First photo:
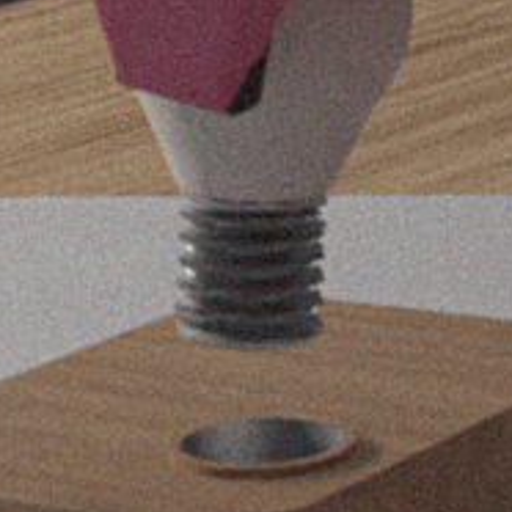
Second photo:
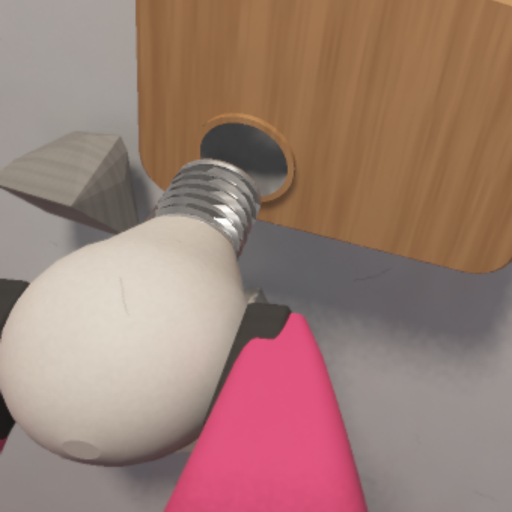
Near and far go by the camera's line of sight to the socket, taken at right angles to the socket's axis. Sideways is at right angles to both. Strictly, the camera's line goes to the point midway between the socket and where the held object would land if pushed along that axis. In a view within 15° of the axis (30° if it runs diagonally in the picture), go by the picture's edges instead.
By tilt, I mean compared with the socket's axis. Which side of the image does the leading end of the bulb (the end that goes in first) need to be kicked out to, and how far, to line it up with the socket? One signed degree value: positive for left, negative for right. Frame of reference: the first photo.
-5°

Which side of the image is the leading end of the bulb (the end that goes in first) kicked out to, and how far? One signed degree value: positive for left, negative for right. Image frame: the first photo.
5°

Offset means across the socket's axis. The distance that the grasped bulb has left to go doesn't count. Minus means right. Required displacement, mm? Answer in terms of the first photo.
-0.7 mm
